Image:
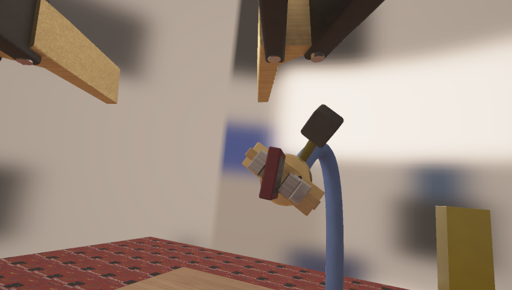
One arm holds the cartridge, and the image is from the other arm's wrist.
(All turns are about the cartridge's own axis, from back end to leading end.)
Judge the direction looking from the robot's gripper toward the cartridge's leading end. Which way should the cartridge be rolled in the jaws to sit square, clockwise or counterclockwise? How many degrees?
counterclockwise, 26.5°
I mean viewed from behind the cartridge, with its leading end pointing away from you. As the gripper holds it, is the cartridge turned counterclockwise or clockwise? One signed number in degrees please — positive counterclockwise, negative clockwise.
-26.5
